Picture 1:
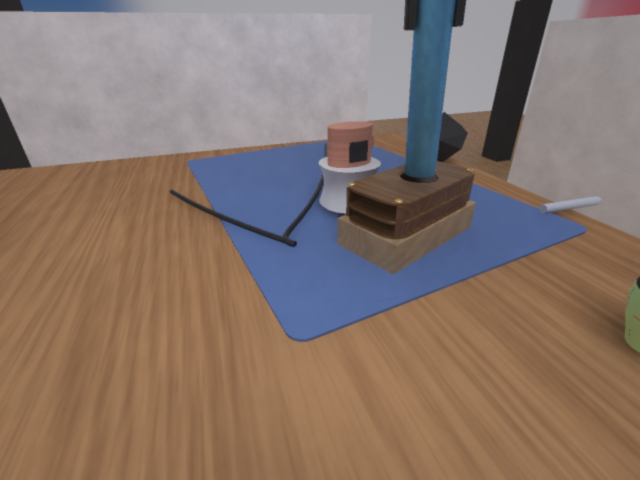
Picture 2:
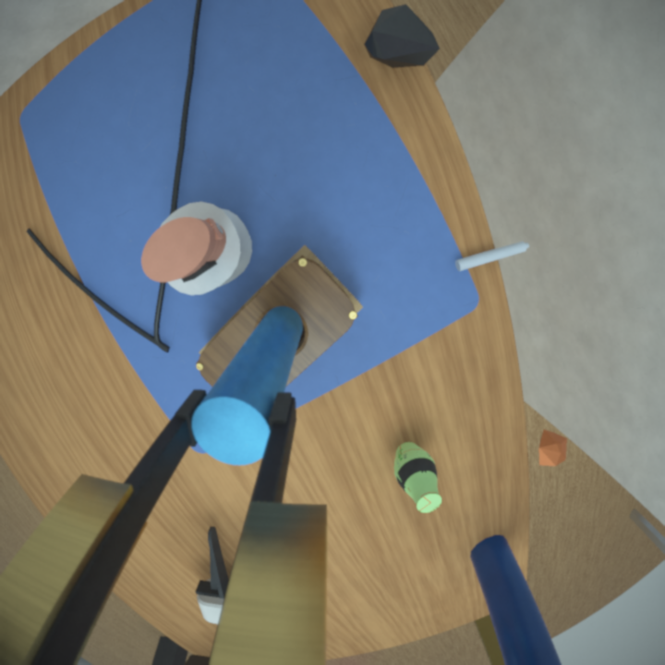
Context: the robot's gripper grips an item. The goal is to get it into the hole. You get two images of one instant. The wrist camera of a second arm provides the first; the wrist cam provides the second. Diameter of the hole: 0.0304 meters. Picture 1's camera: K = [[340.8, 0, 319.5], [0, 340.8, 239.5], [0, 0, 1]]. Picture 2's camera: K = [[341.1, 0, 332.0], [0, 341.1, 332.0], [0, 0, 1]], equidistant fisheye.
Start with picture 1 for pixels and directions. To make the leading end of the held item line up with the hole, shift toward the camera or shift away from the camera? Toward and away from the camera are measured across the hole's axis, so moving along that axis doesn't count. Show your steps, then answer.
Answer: Picture 1: leading end at [419, 171], hole at [419, 175]
Picture 2: leading end at [282, 325], hole at [280, 333]
Let g be the gap along the axis, d the offset away from picture 1's camera, and s the offset to the right in picture 1
s ≈ 0.1 mm
In picture 1 it looks 3.2 mm out along the axis: 0.95 g + 0.32 d = 3.2
In picture 2 it looks -4.8 mm out along the axis: 0.27 g - 0.95 d - 0.13 s = -4.8
Solving: g = 1.5 mm, d = 5.5 mm
Final answer: toward
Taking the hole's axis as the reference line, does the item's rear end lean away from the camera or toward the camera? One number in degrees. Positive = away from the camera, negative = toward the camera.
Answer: -3
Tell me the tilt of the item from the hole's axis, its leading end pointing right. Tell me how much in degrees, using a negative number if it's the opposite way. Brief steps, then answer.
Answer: Leading end at [419, 171]
50 mm back along its center line: [425, 108]
If it were straight, that would be at [428, 107]
The difference has a component of 2.7 px left
At about 1.38 px/mm, that's 2.7 / 1.38 = 2.0 mm
Its rear end leans asin(2.0 / 50) = 2° that way, so its leading end points right
Final answer: 2
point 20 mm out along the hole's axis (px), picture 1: [422, 151]
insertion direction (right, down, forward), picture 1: [0.02, 0.87, 0.50]
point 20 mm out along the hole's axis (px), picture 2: [277, 342]
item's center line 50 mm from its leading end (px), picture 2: [268, 354]
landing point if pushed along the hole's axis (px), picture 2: [282, 325]
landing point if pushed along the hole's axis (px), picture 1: [419, 173]
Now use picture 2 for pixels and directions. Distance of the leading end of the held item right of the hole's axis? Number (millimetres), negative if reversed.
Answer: 1.4
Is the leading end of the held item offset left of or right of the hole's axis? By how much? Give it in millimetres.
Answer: right, 1.4 mm
